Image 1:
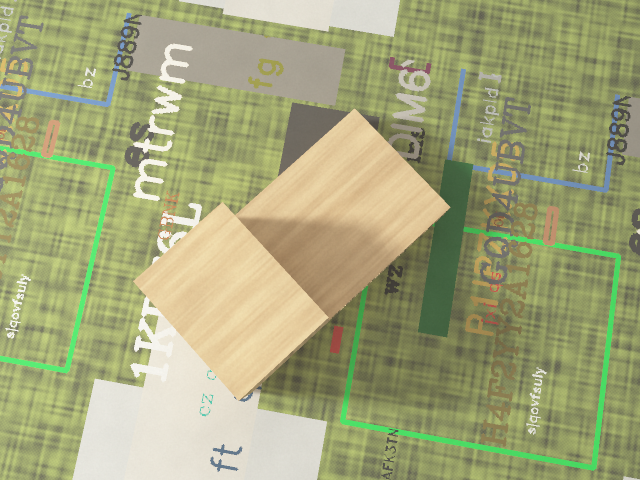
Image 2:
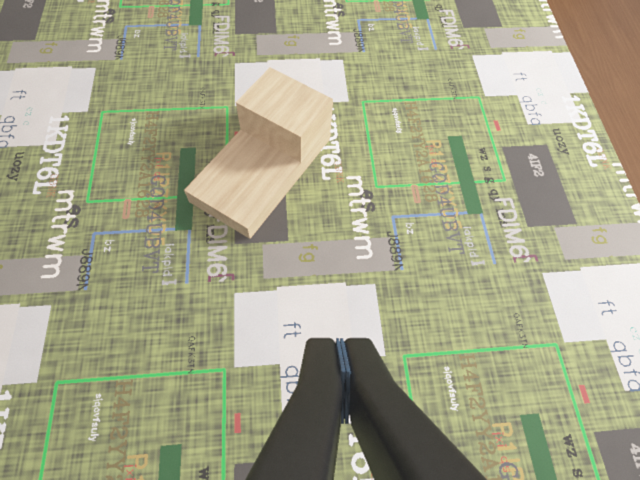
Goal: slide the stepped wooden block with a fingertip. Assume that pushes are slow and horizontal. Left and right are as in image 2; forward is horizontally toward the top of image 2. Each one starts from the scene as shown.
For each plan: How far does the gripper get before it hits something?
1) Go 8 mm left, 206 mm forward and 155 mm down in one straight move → About 205 mm
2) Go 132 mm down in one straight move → All the way
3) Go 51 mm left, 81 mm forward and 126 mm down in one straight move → All the way
